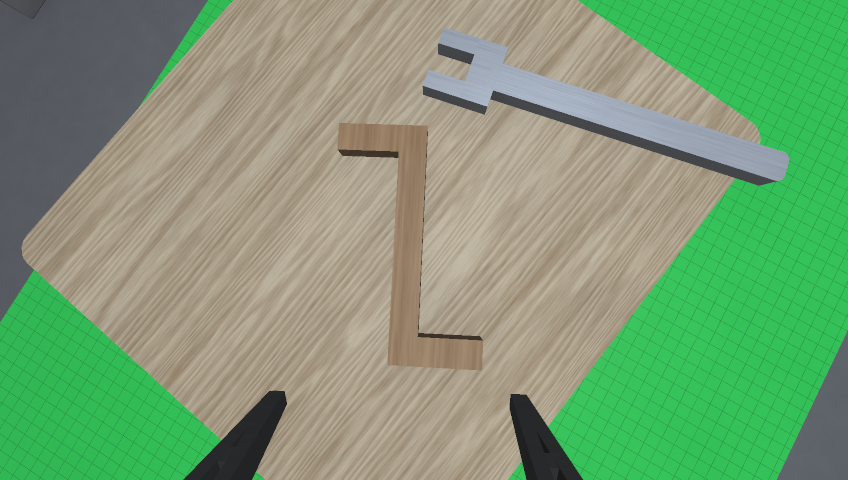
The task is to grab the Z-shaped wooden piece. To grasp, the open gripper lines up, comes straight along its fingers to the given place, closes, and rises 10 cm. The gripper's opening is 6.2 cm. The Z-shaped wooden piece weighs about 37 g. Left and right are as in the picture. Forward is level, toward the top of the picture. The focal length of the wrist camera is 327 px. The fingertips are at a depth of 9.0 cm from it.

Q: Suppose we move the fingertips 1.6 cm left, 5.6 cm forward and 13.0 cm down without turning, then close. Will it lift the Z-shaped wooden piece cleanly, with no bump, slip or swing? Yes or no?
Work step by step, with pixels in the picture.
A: Open fingertips: (350, 238) and (440, 238)
Their height above the table: 0.7 cm
Way in: clear.
The fingers overlap it by 0.8 cm from their tips.
Width at the pads: 1.8 cm
Once gripped, the pads press on it head-on.
Weight: about 37 g
Center of mass: (408, 242)
The pads can hold that.
Answer: Yes

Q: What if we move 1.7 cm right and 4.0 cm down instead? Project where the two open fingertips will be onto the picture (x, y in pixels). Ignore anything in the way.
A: (373, 357) and (529, 359)

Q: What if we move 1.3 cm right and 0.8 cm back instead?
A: (333, 425) and (560, 429)
